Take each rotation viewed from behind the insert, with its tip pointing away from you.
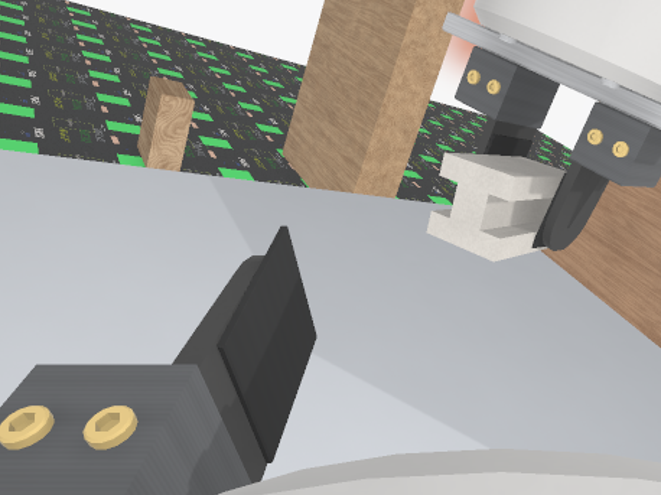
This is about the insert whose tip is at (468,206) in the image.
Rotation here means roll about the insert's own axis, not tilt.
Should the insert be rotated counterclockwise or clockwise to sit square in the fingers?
Counterclockwise
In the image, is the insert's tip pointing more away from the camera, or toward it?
Toward
